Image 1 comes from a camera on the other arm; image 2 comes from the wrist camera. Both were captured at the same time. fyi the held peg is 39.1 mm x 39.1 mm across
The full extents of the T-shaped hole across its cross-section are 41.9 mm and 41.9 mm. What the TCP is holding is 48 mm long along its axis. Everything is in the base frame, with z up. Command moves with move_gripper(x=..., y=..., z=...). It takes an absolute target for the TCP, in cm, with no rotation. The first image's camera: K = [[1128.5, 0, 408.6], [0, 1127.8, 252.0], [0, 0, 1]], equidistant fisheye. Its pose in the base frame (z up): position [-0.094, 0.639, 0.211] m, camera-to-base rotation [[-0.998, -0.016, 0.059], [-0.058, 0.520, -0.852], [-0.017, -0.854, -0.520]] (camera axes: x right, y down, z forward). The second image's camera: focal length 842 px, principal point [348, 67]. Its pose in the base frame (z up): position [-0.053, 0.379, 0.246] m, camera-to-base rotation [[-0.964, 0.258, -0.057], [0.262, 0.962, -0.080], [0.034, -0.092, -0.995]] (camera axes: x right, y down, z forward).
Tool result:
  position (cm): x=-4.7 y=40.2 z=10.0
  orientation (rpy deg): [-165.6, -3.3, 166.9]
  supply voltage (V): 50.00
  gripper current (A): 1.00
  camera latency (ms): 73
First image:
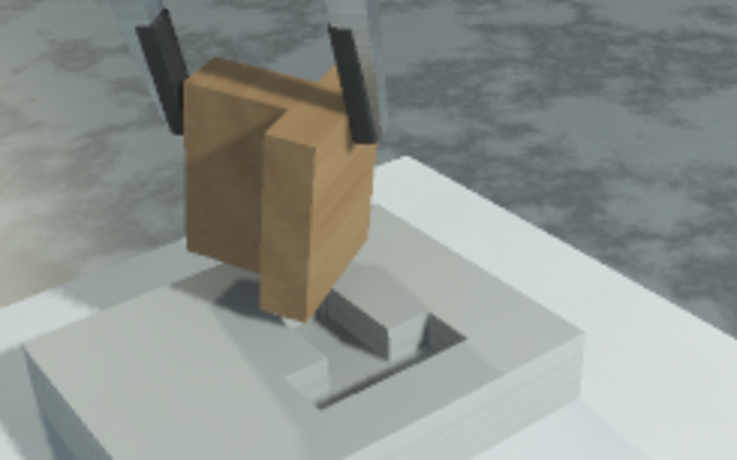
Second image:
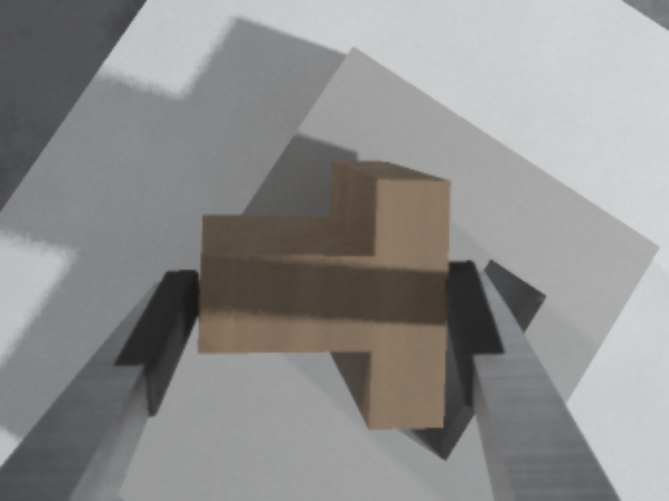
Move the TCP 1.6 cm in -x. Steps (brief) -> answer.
Now at x=-4.7 y=40.2 z=10.0
Move by x=-1.6 y=0.0 z=0.0
x: -4.7 - 1.6 = -6.3
y: 40.2 + 0.0 = 40.2
z: 10.0 + 0.0 = 10.0
Answer: move_gripper(x=-6.3, y=40.2, z=10.0)
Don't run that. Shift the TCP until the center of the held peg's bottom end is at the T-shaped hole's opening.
move_gripper(x=-6.8, y=42.5, z=9.4)
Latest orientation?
[-165.6, -3.3, 166.9]
